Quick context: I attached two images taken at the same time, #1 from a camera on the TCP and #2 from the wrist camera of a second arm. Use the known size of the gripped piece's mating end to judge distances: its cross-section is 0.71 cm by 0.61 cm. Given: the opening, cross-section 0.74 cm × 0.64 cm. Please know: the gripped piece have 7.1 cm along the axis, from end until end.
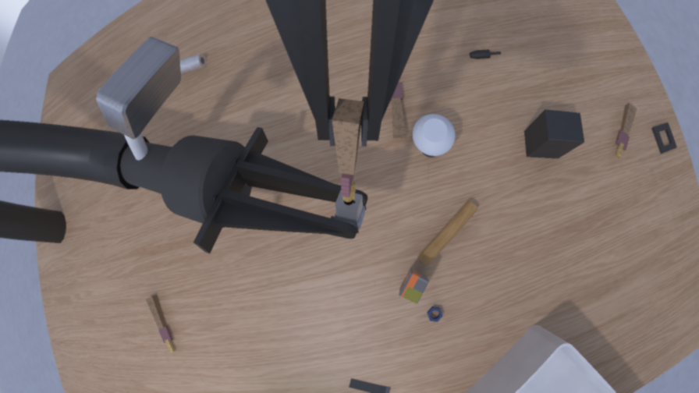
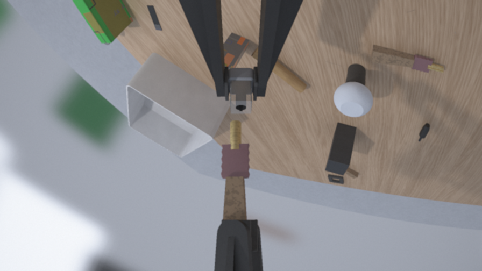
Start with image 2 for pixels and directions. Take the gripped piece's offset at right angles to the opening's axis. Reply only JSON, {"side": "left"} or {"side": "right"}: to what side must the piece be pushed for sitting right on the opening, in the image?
{"side": "right"}
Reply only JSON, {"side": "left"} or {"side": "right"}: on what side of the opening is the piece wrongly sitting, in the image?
{"side": "left"}
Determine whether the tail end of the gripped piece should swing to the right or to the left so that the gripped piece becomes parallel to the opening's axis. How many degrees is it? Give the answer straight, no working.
0 degrees
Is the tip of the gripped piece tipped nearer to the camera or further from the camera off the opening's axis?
Nearer
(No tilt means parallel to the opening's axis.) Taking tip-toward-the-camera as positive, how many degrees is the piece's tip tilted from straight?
3 degrees
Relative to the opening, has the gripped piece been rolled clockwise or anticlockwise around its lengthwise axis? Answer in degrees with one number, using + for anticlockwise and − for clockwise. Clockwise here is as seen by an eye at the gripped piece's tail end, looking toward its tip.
7
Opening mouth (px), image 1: (348, 200)
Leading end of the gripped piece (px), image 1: (347, 197)
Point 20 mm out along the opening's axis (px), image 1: (347, 183)
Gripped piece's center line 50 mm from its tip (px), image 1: (348, 143)
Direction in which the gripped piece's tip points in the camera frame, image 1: [-0.01, 0.49, 0.87]
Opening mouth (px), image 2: (241, 107)
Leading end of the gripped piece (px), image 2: (235, 122)
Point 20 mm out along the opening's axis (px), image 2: (241, 139)
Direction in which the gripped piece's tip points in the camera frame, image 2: [0.00, -0.93, 0.36]
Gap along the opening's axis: 9 mm
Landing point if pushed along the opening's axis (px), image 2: (235, 108)
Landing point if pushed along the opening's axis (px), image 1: (348, 205)
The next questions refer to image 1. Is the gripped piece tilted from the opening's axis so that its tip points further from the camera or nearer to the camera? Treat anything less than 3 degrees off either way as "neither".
neither
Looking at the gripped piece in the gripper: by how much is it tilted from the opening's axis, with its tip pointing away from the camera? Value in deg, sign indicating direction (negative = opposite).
1
